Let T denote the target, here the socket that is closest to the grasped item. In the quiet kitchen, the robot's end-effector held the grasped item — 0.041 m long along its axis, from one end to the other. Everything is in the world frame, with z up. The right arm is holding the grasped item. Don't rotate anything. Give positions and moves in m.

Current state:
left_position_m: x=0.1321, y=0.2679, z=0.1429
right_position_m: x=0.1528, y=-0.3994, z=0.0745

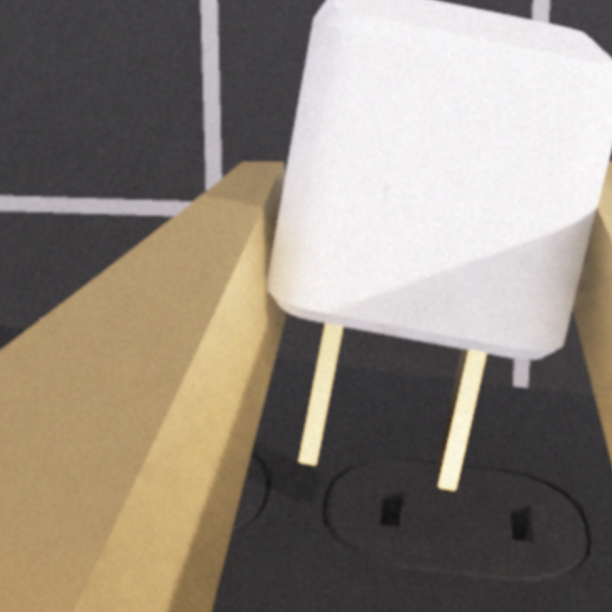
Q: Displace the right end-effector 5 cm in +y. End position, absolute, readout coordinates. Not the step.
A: x=0.1528, y=-0.3494, z=0.0745
